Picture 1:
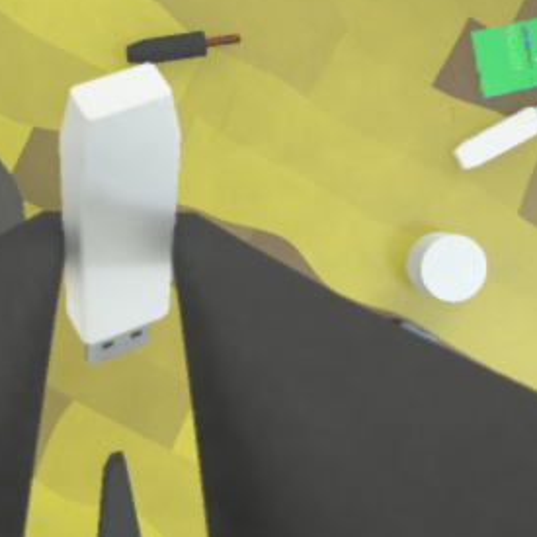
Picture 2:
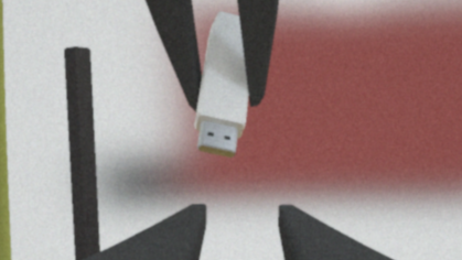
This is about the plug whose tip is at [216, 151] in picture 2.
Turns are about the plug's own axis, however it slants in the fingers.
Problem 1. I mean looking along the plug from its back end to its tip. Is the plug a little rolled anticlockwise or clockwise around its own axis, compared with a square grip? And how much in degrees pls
25° anticlockwise
